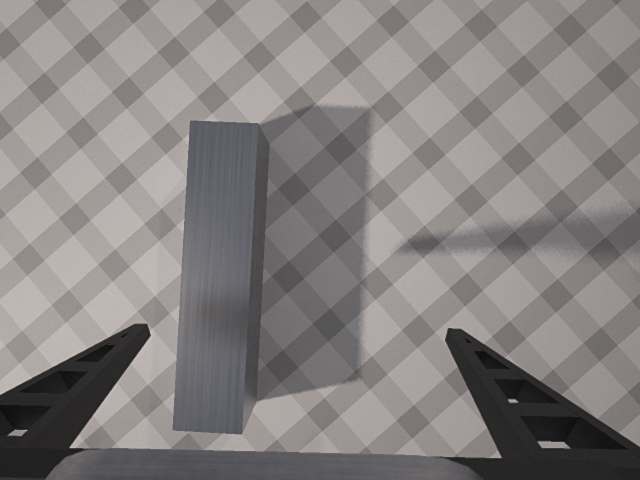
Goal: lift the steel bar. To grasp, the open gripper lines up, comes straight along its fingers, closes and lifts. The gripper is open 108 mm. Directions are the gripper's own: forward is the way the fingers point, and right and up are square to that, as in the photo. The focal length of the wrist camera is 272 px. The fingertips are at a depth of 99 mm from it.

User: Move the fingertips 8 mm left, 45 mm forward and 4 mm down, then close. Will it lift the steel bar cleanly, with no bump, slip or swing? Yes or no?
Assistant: Yes

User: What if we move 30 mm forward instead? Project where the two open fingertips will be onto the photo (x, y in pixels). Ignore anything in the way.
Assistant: (187, 283) and (419, 286)

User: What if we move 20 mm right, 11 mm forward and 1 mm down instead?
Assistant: (214, 312) and (484, 316)
